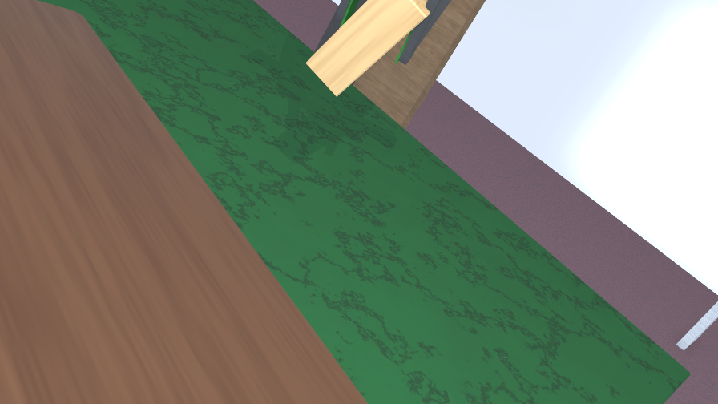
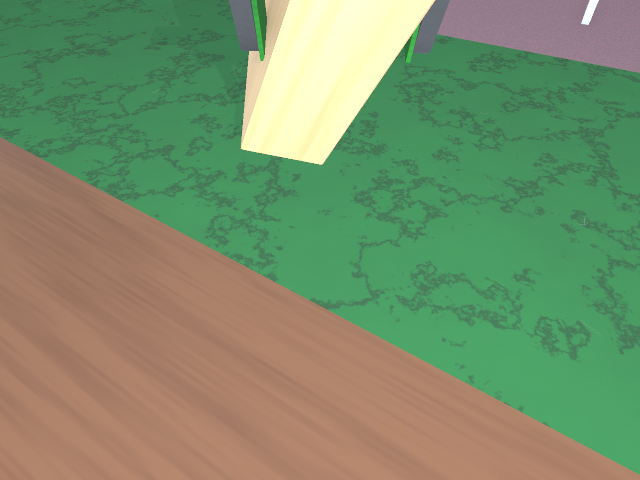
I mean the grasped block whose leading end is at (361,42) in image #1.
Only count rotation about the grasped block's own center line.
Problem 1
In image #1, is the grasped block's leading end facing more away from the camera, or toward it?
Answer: Toward
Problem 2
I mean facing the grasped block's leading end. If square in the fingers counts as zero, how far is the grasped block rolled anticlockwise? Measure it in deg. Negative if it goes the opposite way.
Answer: -19.0
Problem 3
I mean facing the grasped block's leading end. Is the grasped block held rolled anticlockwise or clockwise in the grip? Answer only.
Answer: Clockwise
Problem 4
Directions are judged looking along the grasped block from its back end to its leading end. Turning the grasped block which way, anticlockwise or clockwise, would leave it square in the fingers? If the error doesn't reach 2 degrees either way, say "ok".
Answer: Clockwise
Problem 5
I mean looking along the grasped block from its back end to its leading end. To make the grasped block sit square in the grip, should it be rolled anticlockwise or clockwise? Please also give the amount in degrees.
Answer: Clockwise, 19.0 degrees
